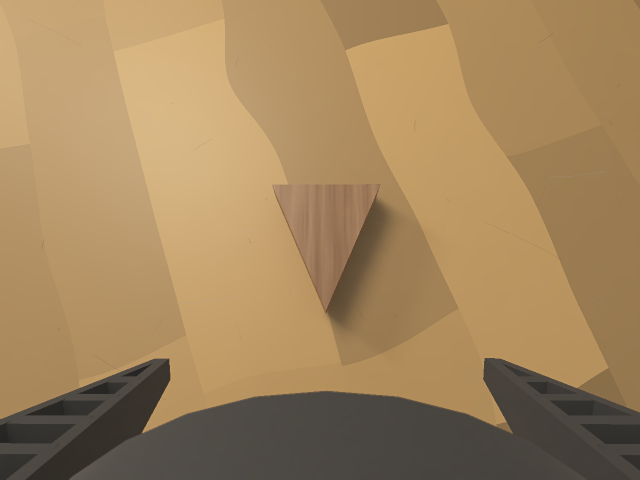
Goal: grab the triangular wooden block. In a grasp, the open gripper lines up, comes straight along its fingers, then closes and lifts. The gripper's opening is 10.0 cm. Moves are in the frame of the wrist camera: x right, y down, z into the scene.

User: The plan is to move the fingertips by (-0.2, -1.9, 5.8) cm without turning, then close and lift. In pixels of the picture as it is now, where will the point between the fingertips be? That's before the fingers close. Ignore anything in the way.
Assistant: (319, 288)

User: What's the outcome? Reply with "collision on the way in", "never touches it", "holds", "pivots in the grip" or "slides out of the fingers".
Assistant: holds

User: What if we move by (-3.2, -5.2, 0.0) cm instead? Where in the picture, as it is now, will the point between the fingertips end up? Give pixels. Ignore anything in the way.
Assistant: (224, 206)

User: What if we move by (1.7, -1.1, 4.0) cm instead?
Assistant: (366, 314)

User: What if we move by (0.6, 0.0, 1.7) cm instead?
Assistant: (343, 355)

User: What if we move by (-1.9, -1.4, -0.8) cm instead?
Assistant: (263, 329)

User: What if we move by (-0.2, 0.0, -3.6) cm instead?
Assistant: (319, 411)

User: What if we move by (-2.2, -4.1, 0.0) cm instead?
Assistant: (255, 241)

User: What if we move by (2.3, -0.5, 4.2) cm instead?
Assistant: (380, 327)
